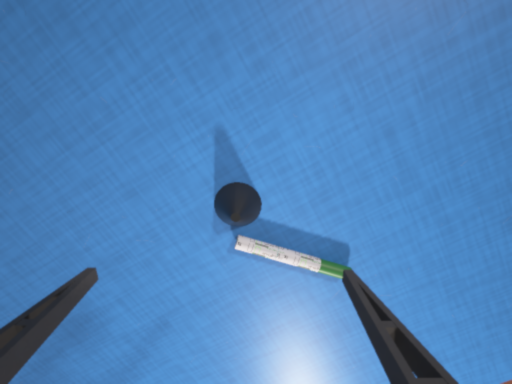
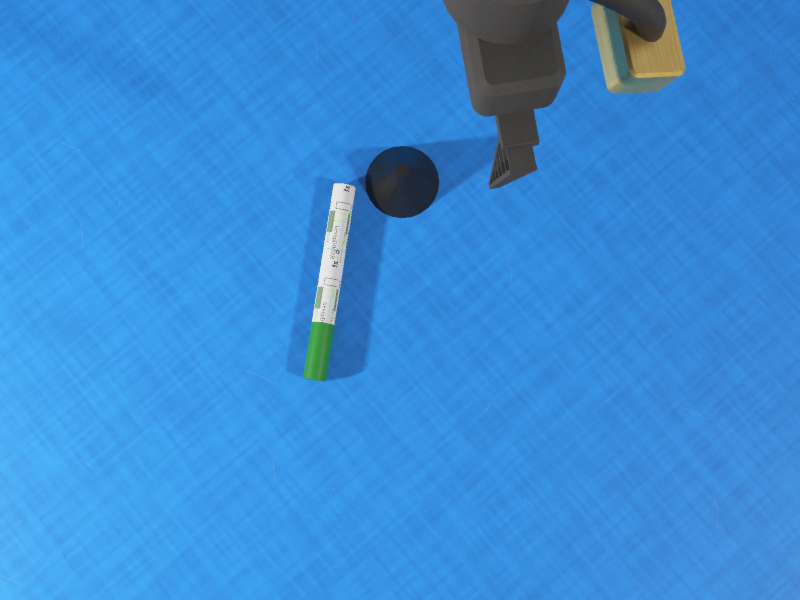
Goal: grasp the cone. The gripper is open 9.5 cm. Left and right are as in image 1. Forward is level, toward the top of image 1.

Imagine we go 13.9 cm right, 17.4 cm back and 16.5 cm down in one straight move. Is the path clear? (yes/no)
yes
